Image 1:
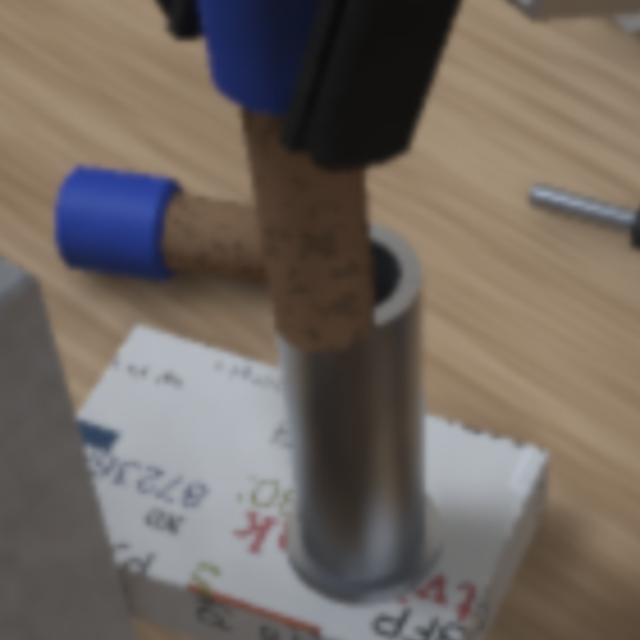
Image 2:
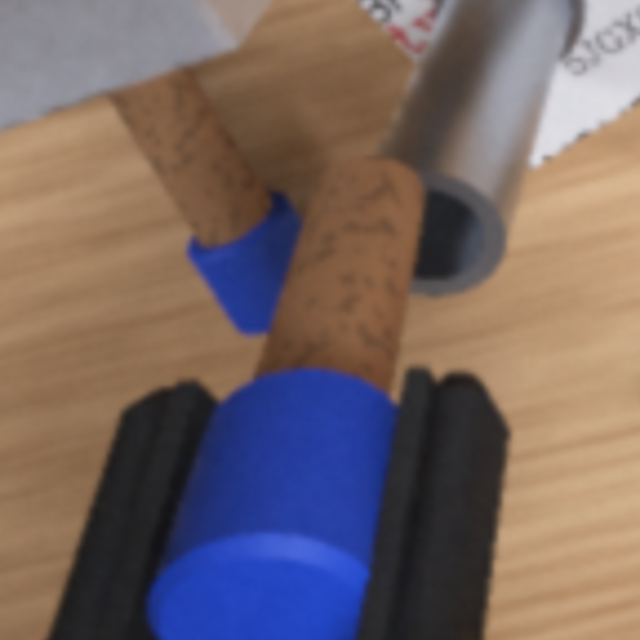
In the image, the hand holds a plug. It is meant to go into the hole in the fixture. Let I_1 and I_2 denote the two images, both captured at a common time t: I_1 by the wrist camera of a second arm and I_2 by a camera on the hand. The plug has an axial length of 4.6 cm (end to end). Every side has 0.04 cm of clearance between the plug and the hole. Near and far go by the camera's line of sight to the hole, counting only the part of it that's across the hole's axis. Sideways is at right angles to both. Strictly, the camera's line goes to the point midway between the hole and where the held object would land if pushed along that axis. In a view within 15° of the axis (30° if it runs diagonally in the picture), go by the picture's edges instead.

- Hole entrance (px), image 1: (345, 274)
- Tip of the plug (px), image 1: (325, 318)
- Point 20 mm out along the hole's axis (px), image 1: (336, 127)
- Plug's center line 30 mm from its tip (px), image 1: (295, 65)
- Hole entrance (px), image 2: (426, 235)
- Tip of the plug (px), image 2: (370, 197)
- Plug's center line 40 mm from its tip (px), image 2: (282, 548)
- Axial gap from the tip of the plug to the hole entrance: 0.07 cm
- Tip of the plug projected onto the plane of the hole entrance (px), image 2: (372, 193)
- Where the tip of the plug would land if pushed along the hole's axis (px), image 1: (325, 323)
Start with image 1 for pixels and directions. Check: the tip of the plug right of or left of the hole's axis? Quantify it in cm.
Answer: Left, 0.26 cm
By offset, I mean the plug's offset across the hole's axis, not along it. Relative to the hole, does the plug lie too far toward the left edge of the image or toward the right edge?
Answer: It lies too far toward the left edge.
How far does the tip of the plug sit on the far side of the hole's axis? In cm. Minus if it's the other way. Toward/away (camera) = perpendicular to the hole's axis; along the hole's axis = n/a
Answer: -0.69
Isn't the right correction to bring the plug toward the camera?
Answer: No
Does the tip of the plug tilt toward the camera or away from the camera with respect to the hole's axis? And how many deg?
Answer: Toward, 6°
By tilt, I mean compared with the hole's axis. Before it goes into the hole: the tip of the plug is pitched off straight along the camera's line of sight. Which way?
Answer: Toward the lens
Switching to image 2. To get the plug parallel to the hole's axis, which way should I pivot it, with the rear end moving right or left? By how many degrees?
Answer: Left, 7°
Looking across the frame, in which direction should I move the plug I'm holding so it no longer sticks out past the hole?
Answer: To the right.
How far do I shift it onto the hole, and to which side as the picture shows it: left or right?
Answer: 6.7 mm to the right
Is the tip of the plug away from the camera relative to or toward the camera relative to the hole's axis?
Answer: Toward
